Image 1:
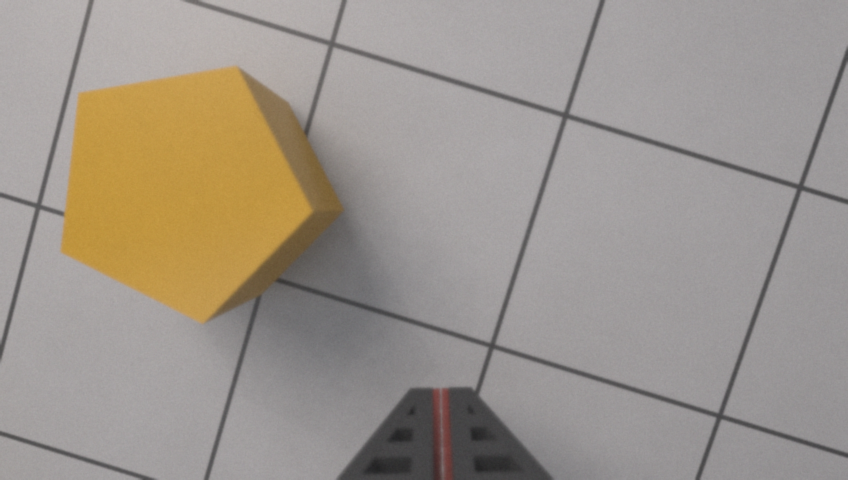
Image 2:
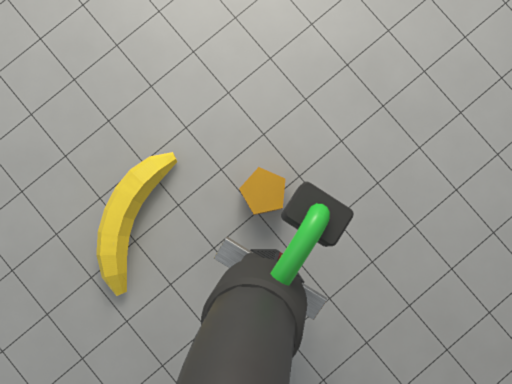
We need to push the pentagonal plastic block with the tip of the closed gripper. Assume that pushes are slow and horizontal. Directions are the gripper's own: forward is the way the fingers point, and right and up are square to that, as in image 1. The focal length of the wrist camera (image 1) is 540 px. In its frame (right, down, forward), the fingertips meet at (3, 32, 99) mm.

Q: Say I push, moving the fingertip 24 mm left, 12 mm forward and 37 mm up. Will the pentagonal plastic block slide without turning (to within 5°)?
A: No.

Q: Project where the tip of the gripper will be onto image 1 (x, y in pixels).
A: (303, 205)
